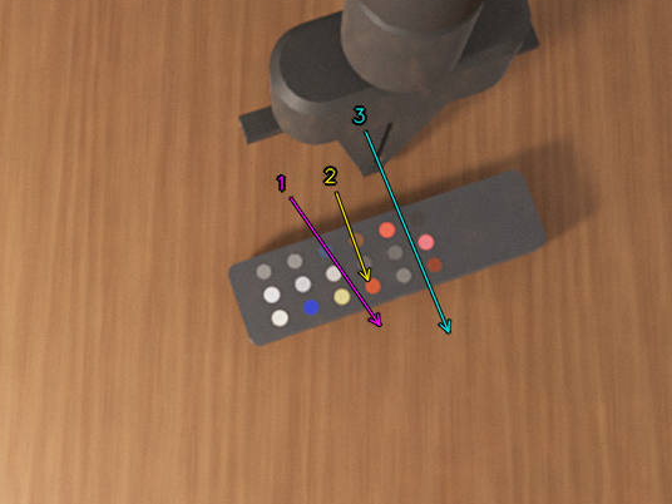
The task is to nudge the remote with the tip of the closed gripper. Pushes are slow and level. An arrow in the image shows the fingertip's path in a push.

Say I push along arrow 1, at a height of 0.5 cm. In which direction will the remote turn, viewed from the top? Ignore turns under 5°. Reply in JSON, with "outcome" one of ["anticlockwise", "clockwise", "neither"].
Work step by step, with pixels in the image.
The push goes from (290, 198) to (379, 324).
In the image, it goes mostly down.
The center of mass is at (386, 258).
The push's line passes left of the center of mass.
Pushing down, left of the center of mass, turns it counterclockwise.
Answer: {"outcome": "anticlockwise"}
